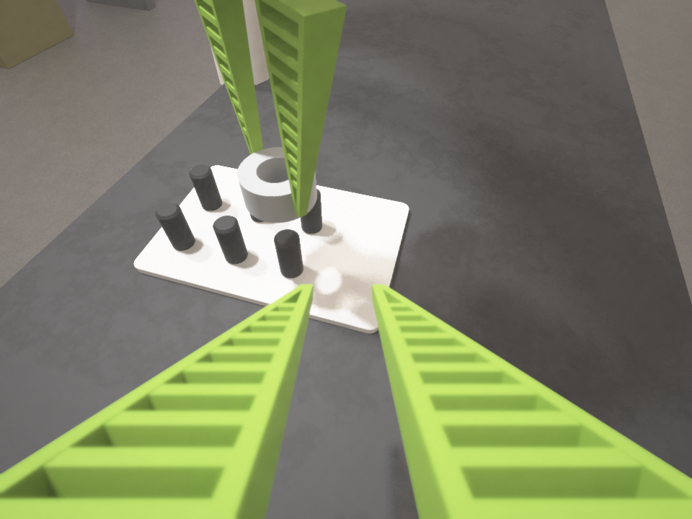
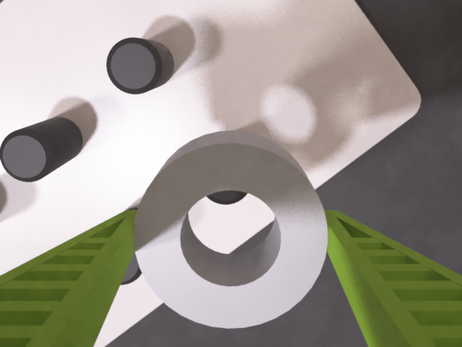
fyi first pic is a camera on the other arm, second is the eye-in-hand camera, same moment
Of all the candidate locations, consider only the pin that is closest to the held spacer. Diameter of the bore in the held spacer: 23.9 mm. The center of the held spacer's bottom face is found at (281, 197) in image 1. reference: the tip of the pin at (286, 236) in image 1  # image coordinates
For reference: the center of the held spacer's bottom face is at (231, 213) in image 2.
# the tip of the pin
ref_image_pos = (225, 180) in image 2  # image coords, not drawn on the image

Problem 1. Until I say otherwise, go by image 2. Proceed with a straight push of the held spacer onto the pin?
No. Shift the held spacer 2.2 mm left. Then push it straight on.
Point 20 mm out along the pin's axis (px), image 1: (283, 217)
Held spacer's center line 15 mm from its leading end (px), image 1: (277, 178)
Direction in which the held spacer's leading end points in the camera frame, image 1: [0.00, 0.62, 0.79]
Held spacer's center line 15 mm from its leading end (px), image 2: (230, 230)
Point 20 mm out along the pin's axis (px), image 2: (224, 194)
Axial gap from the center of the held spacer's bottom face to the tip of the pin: 40.3 mm
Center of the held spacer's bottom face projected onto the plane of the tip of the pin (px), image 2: (231, 180)
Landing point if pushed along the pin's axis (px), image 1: (287, 238)
